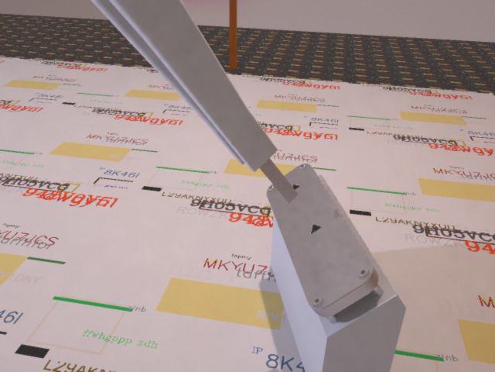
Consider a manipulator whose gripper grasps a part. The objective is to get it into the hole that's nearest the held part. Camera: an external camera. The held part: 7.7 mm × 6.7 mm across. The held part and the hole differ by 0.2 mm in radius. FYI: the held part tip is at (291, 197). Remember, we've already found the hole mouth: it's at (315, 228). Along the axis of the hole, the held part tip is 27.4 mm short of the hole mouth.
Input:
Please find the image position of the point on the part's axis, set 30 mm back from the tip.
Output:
(266, 166)
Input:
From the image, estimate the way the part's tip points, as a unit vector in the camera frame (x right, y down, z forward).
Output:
[0.52, 0.57, 0.64]
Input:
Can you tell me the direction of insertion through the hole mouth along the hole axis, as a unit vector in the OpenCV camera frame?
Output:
[0.56, 0.66, 0.49]
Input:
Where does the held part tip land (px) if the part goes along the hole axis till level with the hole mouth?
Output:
(314, 226)
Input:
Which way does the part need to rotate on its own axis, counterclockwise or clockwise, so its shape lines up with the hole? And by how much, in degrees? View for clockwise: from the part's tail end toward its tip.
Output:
Unclear from this view: somewhere between 33° clockwise and 4° clockwise. I'd look again from closer, or from another side.
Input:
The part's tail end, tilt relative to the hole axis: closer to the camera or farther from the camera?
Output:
Closer
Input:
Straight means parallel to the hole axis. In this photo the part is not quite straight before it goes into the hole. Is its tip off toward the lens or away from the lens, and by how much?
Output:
Away from the lens, 10°
